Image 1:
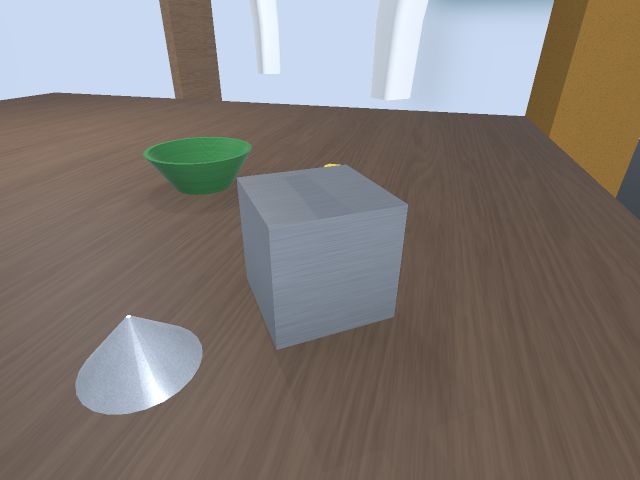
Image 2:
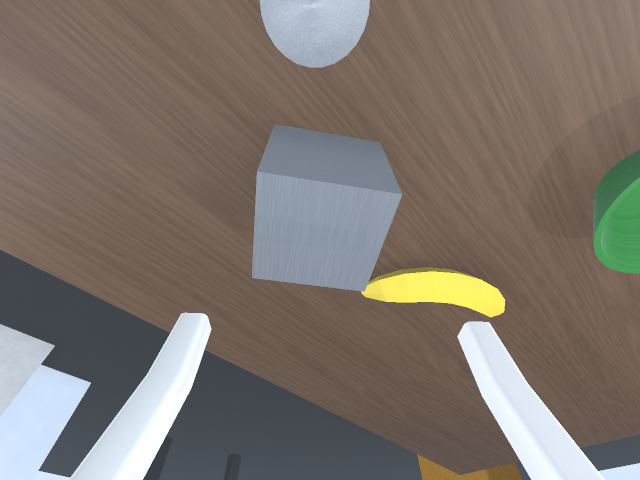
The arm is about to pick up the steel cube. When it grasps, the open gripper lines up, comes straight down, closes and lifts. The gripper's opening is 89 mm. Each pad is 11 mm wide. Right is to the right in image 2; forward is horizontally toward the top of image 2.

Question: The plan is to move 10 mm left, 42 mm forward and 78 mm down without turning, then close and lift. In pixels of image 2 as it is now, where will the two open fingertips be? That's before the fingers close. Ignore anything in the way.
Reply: (216, 128) and (405, 137)

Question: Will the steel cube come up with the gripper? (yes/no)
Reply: no
